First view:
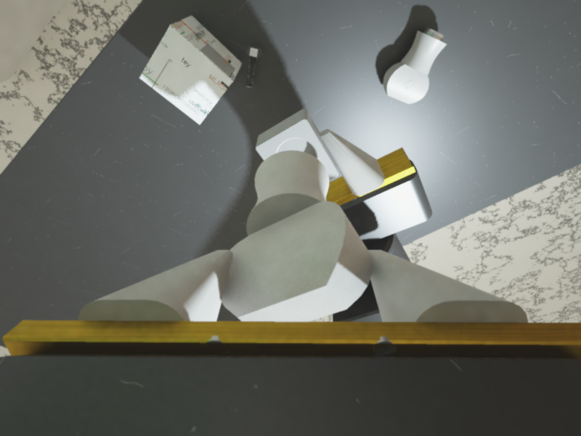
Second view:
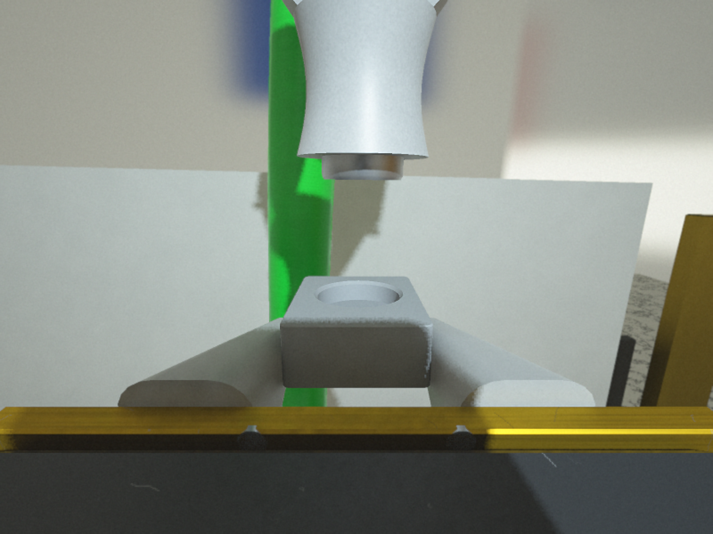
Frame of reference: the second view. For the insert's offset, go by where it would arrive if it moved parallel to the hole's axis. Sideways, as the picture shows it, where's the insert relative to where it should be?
Too far right
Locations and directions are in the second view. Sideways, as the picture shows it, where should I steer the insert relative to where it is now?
Further left
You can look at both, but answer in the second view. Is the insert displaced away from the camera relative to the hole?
Yes
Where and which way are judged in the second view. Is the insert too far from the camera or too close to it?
Too far from the camera, by 6.4 mm.
